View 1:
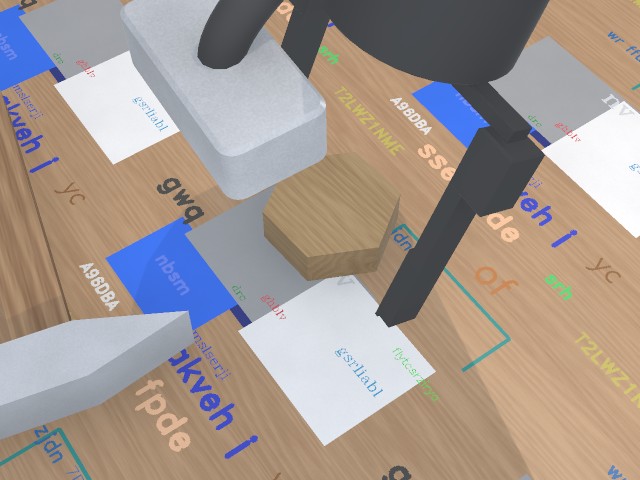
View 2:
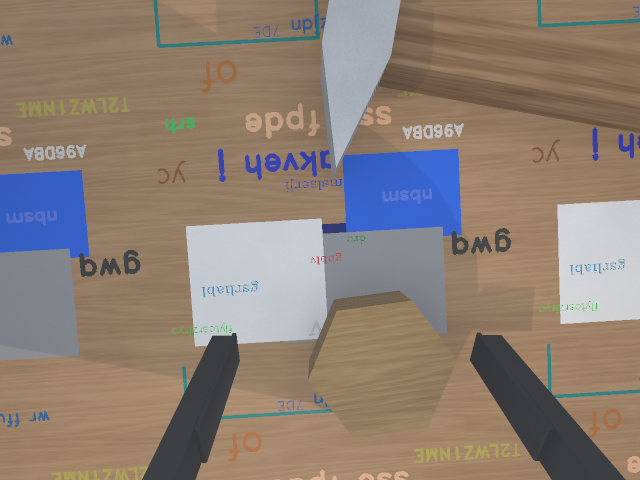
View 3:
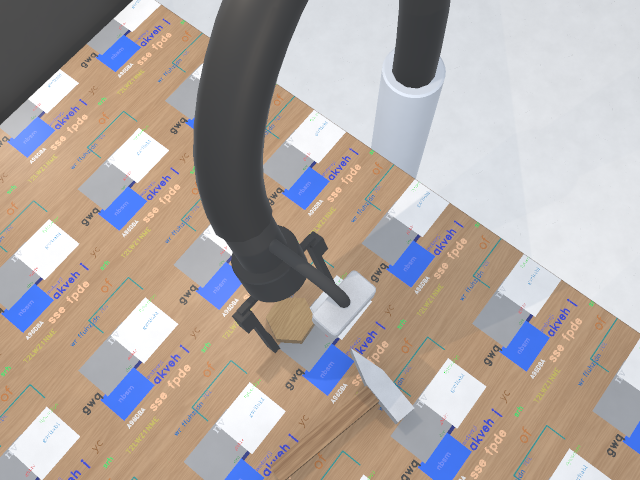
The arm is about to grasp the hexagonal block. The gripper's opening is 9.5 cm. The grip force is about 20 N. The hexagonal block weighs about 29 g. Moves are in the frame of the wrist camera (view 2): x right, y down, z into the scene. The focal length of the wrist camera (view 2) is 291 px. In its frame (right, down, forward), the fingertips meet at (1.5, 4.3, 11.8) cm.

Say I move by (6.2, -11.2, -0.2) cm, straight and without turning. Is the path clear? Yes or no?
No

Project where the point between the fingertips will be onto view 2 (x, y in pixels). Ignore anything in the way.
(512, 68)

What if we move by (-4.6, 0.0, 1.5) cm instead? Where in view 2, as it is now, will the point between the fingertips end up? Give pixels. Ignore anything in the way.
(250, 334)

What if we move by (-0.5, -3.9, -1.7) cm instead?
(347, 251)

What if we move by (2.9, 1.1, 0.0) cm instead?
(427, 373)
